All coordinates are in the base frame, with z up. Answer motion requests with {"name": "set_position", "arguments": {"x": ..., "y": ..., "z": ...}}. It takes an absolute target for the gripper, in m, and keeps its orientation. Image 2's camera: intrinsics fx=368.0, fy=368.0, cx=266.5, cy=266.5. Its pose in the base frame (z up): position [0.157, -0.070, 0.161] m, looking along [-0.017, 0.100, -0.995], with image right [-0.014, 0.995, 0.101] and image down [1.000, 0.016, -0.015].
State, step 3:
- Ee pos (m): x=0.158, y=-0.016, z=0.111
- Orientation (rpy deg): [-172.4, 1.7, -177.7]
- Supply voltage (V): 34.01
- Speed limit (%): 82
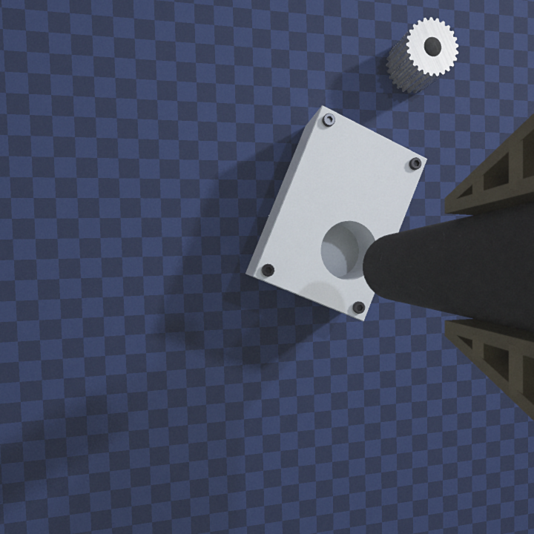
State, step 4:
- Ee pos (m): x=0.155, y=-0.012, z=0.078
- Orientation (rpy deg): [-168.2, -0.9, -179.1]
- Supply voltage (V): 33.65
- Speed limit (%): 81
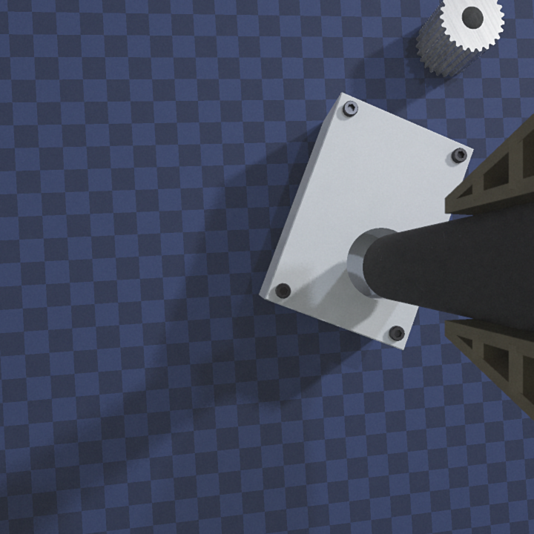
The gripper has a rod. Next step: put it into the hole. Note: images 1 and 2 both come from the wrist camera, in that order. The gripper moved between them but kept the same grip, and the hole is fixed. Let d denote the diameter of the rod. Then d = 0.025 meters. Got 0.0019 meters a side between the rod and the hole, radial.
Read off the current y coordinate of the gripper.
-0.012 m

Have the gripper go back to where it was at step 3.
{"name": "set_position", "arguments": {"x": 0.158, "y": -0.016, "z": 0.111}}

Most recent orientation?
[-168.2, -0.9, -179.1]

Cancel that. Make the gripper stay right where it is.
{"name": "set_position", "arguments": {"x": 0.155, "y": -0.012, "z": 0.078}}
